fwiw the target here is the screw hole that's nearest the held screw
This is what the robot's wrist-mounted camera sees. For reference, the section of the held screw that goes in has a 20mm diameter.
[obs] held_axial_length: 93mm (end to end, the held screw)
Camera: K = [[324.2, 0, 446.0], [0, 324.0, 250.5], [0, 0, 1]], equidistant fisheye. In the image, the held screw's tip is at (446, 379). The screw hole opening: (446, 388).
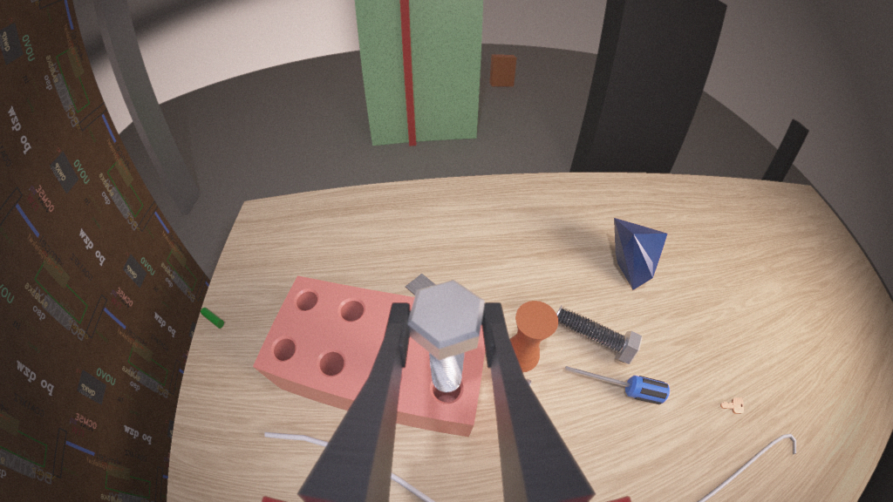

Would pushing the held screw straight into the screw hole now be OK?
Yes. It's lined up and straight, so push it straight in.
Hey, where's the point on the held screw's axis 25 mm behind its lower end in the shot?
(446, 366)
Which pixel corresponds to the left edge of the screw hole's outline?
(432, 388)
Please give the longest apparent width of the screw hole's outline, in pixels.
28
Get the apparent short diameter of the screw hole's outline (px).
26
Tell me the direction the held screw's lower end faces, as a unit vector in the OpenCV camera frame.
[0.00, 0.66, 0.75]
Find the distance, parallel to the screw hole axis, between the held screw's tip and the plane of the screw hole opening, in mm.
Can't tell exactly at this size: about 6 to 32 mm. A closer look would help.
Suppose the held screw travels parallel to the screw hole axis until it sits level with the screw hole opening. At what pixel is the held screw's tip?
(446, 388)
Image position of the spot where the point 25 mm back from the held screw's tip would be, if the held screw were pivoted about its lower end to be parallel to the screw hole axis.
(446, 366)
